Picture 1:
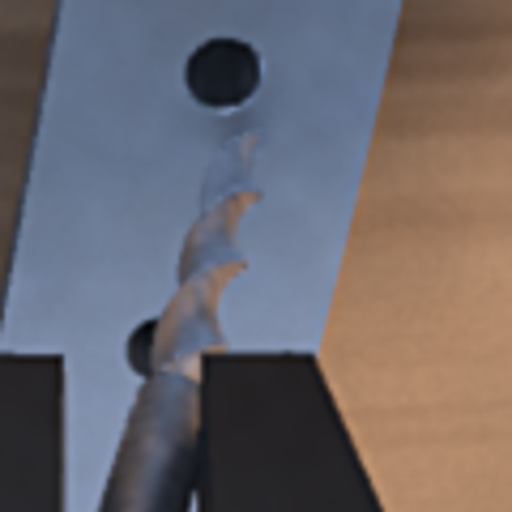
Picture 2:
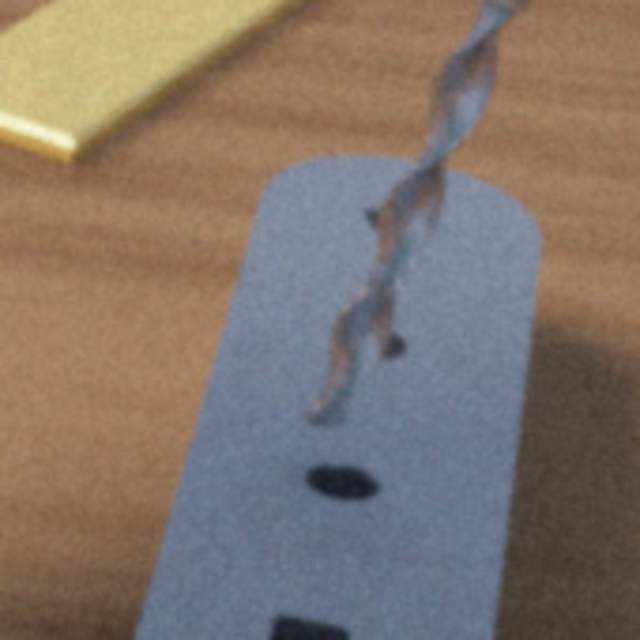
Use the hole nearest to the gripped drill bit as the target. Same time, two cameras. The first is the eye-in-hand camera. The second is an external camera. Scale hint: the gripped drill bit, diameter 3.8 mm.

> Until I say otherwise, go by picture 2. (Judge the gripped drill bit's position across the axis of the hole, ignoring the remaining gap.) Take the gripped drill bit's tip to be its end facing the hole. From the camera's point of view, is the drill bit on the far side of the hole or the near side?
The far side
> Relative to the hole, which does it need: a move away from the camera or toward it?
toward
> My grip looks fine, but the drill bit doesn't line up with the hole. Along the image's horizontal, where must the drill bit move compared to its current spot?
To the right of it.
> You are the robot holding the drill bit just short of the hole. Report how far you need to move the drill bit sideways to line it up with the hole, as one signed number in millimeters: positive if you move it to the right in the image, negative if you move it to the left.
+1.9 mm
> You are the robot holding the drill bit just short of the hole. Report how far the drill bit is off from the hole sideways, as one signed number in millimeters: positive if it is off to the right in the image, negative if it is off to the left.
-1.9 mm
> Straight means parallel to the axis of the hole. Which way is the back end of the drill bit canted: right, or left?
It's canted right.
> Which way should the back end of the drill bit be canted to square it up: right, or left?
It should be canted left.
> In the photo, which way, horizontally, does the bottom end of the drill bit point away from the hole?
Left
